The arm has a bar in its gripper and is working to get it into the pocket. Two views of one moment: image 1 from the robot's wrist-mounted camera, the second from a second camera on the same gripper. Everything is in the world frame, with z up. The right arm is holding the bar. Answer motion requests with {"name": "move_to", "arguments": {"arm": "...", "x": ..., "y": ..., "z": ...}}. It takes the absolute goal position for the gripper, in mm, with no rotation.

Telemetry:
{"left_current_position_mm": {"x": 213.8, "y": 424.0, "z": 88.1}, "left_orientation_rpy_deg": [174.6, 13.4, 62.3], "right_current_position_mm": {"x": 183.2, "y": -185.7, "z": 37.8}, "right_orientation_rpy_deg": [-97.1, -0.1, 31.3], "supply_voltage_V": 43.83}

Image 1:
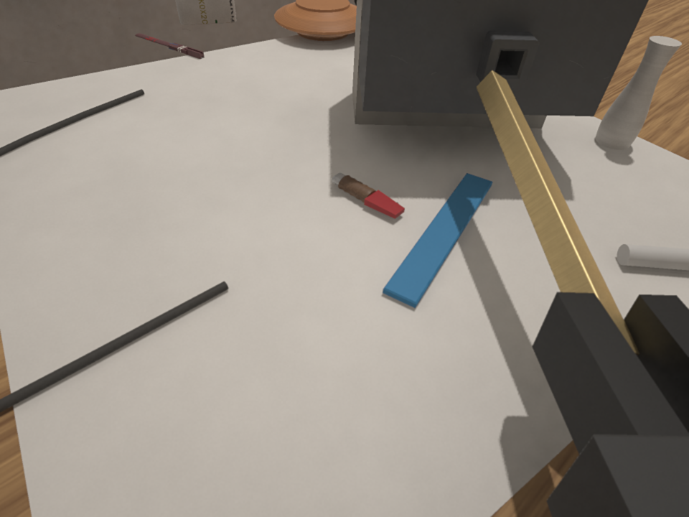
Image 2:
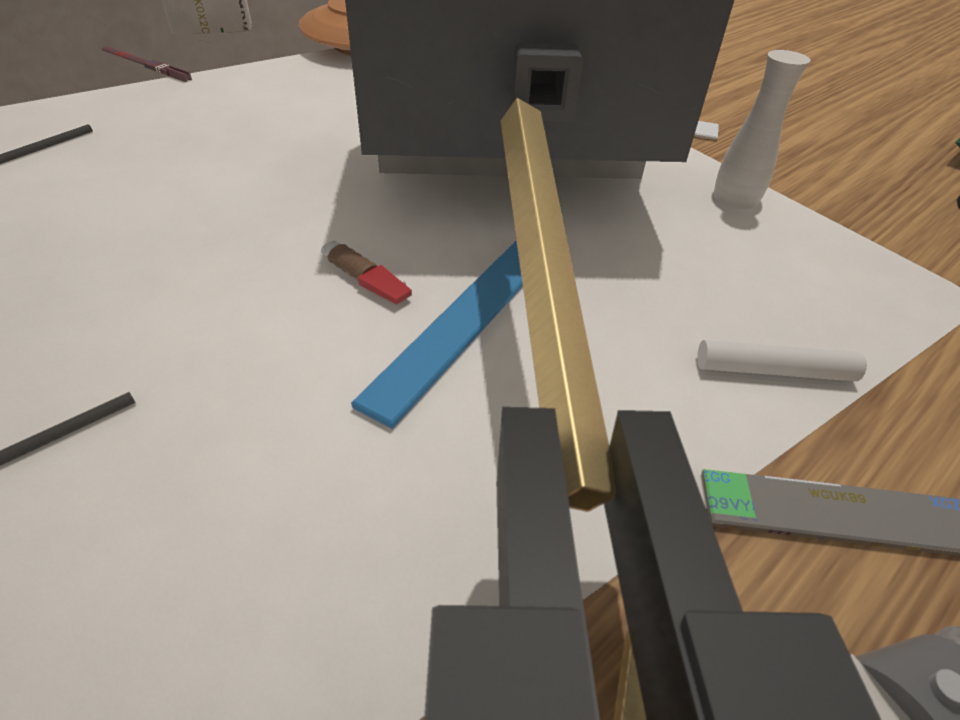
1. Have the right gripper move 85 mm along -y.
{"name": "move_to", "arguments": {"arm": "right", "x": 183.2, "y": -270.7, "z": 37.8}}
